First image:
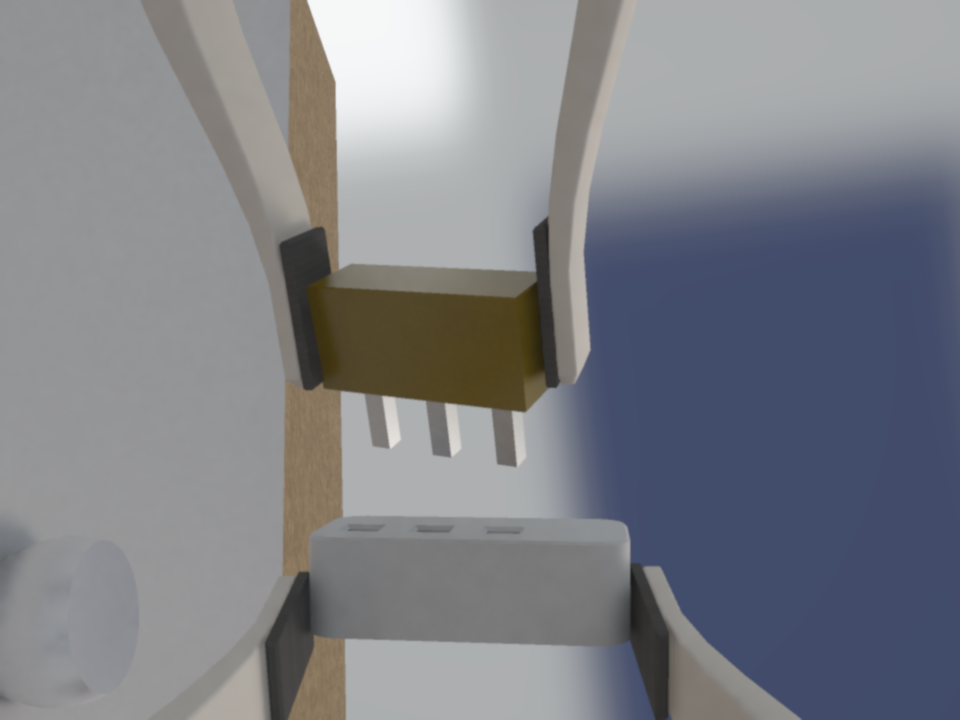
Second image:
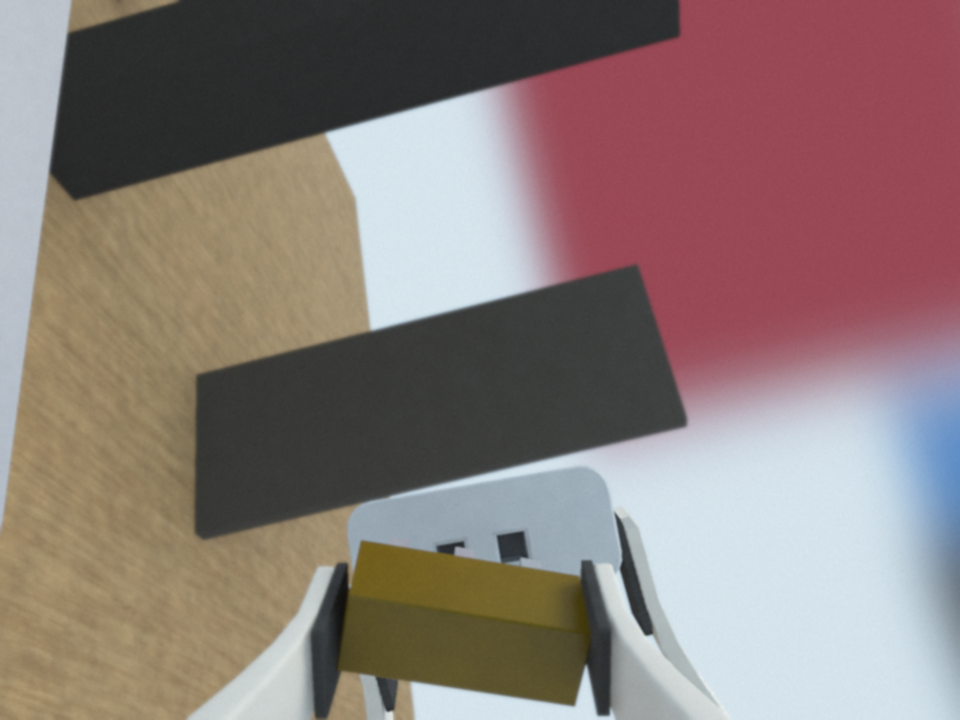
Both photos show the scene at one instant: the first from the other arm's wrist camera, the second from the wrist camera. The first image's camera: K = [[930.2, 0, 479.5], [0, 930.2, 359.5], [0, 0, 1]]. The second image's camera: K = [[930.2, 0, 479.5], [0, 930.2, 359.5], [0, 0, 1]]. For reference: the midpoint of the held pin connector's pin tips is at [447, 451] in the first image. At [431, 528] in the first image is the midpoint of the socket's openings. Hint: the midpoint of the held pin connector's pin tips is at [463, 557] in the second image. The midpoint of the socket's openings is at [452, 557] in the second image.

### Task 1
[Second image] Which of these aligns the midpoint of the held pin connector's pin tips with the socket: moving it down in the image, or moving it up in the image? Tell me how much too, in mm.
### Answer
down, 1.1 mm
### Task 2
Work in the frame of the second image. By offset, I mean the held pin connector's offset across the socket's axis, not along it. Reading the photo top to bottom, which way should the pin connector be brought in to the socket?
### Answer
Toward the bottom
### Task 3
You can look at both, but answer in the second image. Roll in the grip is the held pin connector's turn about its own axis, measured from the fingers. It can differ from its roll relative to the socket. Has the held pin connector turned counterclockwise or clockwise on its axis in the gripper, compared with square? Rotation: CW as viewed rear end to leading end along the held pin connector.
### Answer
clockwise
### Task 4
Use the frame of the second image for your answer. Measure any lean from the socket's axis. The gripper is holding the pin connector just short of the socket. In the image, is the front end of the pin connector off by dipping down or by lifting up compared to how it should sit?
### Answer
up
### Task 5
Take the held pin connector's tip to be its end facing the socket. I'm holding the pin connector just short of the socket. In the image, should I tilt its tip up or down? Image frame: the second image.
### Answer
Down
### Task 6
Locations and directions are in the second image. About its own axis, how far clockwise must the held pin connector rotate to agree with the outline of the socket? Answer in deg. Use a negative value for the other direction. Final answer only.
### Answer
-20
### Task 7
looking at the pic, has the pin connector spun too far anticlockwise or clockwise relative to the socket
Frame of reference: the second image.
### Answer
clockwise
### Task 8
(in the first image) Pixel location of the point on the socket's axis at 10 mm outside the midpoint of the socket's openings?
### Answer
[431, 469]
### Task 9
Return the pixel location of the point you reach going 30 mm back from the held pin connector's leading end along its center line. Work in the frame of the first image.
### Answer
[426, 281]
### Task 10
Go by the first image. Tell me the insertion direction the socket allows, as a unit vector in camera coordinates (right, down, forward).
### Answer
[0.00, 1.00, -0.01]
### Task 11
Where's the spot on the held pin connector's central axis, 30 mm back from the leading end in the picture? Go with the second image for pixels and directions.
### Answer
[464, 651]
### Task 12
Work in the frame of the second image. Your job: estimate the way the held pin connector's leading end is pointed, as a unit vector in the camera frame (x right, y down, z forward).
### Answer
[-0.02, -0.27, 0.96]
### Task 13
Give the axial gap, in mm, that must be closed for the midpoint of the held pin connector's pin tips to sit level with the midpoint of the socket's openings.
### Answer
12.9 mm
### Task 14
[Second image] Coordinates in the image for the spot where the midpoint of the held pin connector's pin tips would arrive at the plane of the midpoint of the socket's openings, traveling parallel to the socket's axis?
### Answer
[464, 552]
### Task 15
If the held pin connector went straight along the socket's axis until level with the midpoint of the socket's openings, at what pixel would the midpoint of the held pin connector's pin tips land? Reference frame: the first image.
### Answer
[447, 528]
